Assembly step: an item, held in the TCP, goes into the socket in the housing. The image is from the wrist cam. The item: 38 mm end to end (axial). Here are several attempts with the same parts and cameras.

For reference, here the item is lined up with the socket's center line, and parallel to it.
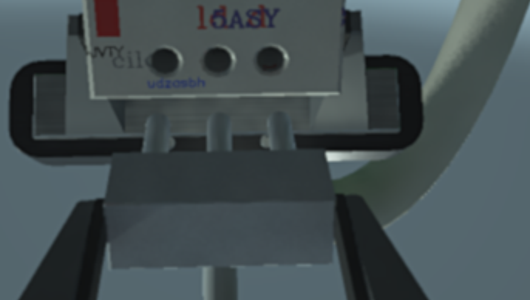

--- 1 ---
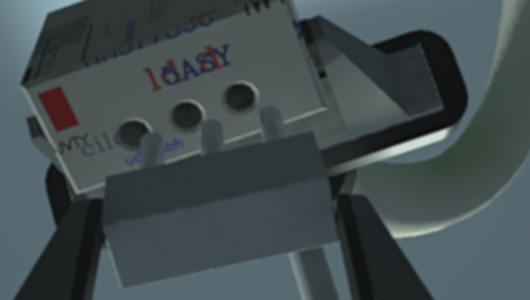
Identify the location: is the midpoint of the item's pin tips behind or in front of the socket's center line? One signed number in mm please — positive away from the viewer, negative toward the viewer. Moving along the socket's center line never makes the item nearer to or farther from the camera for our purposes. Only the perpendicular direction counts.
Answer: -2.7
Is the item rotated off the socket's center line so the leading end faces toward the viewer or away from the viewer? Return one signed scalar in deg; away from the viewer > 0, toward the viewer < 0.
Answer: 1
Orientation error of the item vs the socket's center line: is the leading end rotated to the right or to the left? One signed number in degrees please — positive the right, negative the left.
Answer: -2
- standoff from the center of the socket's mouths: 11.2 mm

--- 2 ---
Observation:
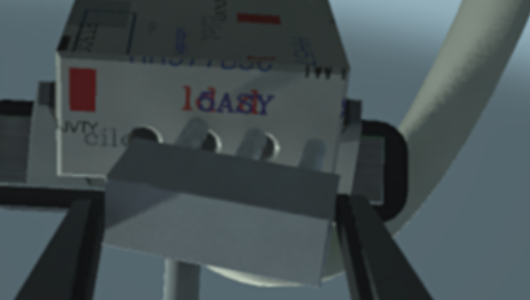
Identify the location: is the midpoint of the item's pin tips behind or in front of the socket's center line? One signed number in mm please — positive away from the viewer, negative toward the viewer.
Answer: -3.8
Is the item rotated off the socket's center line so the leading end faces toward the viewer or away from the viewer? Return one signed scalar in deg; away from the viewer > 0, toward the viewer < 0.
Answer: 6
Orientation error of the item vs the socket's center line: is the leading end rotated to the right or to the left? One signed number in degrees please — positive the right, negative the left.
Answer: 13
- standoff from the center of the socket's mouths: 4.4 mm

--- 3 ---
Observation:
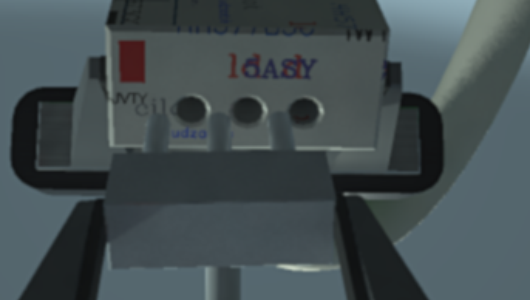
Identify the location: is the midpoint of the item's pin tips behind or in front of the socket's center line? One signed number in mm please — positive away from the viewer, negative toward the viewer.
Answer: -4.0
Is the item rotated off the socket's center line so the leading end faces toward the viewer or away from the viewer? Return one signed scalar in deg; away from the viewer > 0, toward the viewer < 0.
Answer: 0
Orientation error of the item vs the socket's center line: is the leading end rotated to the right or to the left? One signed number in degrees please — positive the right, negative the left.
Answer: 0
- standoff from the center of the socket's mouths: 11.3 mm

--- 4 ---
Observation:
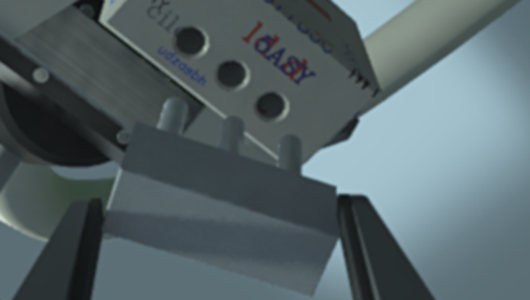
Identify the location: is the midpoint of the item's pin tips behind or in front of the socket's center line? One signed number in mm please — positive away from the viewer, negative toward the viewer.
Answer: 0.3
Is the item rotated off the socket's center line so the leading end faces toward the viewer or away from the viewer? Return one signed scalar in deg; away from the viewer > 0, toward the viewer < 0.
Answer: 2
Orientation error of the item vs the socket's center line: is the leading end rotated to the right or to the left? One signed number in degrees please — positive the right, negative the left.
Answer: 5
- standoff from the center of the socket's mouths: 22.6 mm

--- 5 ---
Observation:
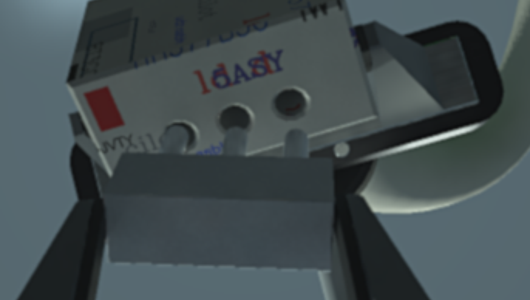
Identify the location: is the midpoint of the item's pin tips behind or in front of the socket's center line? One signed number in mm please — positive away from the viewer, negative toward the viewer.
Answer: 0.2
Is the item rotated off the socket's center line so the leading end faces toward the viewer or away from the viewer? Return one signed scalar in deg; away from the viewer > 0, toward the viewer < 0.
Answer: 8
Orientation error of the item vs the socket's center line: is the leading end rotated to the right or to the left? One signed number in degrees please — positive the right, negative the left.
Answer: 6
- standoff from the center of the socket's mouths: 6.4 mm

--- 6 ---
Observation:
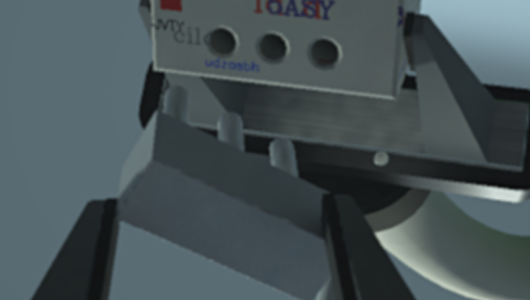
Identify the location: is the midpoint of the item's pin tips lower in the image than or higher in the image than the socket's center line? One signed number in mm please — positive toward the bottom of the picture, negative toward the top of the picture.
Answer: 4.2
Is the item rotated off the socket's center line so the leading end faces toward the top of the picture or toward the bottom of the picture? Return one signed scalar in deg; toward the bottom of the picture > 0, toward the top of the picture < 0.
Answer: -3
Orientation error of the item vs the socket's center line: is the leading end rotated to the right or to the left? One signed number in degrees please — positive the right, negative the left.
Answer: -18
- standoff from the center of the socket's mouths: 31.2 mm

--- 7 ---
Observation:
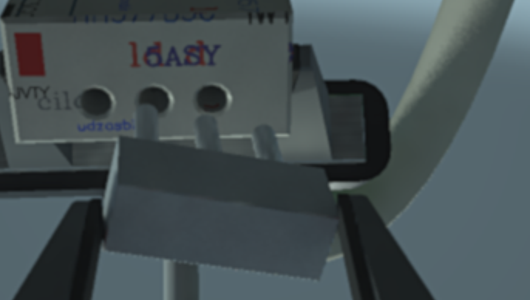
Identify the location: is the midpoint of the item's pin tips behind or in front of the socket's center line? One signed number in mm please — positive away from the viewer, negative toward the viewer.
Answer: 0.1
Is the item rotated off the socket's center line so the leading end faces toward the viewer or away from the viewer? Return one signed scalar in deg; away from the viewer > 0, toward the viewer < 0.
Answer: 1
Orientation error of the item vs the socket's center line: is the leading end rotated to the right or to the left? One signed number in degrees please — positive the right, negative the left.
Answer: -4
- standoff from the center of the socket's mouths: 9.1 mm
